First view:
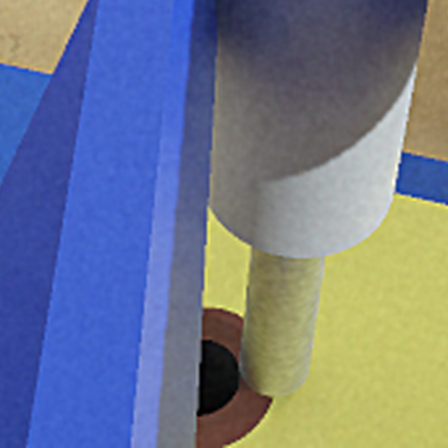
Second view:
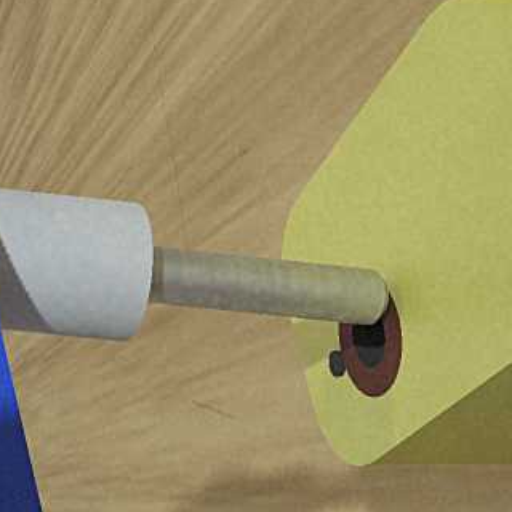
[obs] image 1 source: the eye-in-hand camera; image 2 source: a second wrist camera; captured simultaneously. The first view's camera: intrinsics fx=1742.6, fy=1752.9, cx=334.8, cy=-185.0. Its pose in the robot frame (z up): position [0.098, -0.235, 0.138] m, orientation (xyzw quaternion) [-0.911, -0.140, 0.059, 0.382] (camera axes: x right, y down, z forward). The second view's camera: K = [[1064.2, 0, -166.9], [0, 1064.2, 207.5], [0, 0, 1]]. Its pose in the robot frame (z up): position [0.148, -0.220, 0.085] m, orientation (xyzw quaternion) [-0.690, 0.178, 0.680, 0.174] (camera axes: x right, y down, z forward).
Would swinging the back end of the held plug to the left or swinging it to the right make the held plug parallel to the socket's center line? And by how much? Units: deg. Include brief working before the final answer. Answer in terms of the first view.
Tip at (273,370)
20 mm back along its center line: (300,150)
If it were straight, that would be at (263,169)
The difference has a component of 39.2 px to the right
At about 20.25 px/mm, that's 39.2 / 20.25 = 1.9 mm
Its back end leans asin(1.9 / 20) = 5° that way, so its tip points to the left
Final answer: Left, 5°
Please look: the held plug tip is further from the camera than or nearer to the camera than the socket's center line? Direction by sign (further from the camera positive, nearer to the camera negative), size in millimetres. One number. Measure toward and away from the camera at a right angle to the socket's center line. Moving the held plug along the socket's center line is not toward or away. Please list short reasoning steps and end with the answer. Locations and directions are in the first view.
The first view: tip at (273,370), socket at (199,377)
The second view: tip at (377,297), socket at (368,335)
Let g be the gap along the axis, d the offset away from the first view's camera, and s the offset to the right in the first view
s ≈ 4.3 mm
In the first view it looks -0.2 mm out along the axis: 0.47 g + 0.88 d - 0.04 s = -0.2
In the second view it looks -0.7 mm out along the axis: 0.89 g + 0.33 d - 0.32 s = -0.7
Solving: g = 1.0 mm, d = -0.5 mm
Final answer: -0.5
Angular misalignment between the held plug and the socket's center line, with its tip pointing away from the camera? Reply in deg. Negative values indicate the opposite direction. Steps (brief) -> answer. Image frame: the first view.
Tip at (273,370)
20 mm back along its center line: (300,150)
If it were straight, that would be at (263,169)
The difference has a component of 16.9 px further from the camera
At about 17.11 px/mm, that's 16.9 / 17.11 = 1.0 mm
Its back end leans asin(1.0 / 20) = 3° that way, so its tip points nearer to the camera
Final answer: -3
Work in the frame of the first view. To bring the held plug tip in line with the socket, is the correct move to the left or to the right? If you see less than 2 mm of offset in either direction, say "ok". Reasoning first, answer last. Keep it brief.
Tip at (273,370), socket at (199,377)
Gap along the axis ≈ 0.9 mm
Pushed straight in, it lands at (274,378)
Its miss has a component of 74.2 px to the right
Scale that way ≈ 17.44 px/mm
Offset = 74.2 / 17.44 = 4.3 mm
Final answer: Left
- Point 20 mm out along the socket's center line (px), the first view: (177,179)
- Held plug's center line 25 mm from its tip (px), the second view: (30,261)
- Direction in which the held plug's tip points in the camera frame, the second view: [0.99, 0.10, 0.04]
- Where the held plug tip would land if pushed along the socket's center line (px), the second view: (390,297)
